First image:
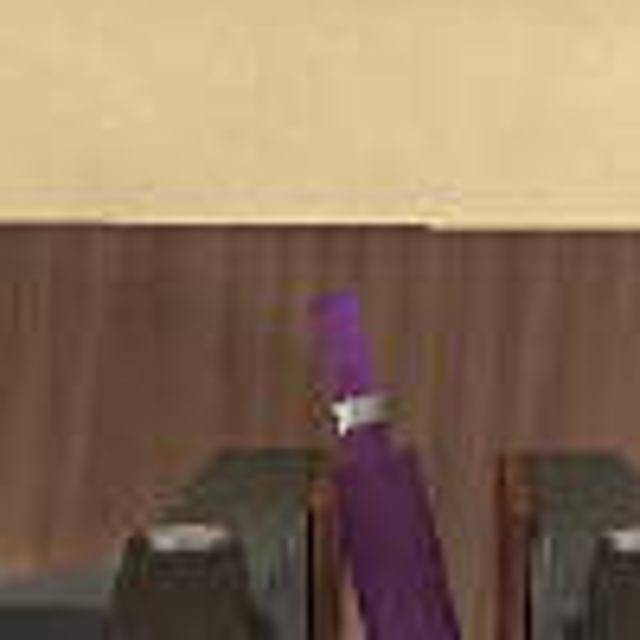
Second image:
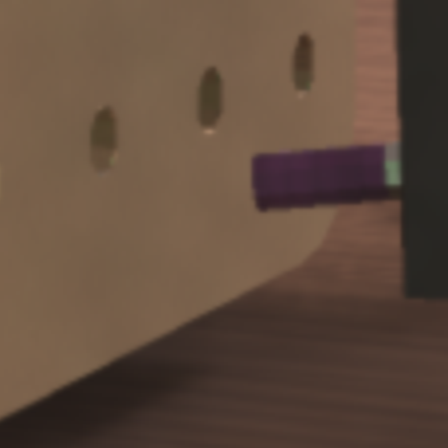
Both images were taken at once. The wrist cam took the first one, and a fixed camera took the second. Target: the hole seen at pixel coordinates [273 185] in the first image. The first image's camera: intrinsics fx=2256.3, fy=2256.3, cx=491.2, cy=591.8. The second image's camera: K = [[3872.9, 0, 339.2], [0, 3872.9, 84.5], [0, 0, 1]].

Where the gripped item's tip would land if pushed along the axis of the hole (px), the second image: [132, 175]

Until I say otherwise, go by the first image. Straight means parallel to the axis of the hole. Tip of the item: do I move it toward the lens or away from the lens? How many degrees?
Toward the lens, 7°

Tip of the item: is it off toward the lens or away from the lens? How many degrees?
Away from the lens, 7°
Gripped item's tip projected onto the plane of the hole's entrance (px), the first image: [330, 183]
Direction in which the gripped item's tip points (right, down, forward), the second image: [-0.99, 0.09, 0.13]
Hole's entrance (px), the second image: [104, 141]
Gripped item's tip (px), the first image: [331, 293]
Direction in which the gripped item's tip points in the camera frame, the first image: [-0.23, -0.97, -0.12]

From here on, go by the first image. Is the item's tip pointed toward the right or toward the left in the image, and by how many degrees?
Toward the left, 13°

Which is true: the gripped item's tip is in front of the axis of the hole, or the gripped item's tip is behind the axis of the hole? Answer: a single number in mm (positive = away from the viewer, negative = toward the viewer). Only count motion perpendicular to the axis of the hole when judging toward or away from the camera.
3
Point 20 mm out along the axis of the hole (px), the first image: [276, 449]
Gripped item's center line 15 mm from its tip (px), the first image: [376, 483]
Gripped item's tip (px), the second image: [256, 183]

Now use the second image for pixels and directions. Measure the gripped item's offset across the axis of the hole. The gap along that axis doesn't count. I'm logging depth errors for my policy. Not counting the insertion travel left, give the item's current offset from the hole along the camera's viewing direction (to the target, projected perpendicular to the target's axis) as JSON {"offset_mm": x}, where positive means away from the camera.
{"offset_mm": 5}

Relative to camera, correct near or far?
Near

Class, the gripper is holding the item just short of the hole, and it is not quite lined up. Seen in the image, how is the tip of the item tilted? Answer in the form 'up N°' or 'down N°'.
down 8°

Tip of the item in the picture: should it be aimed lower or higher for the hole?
higher
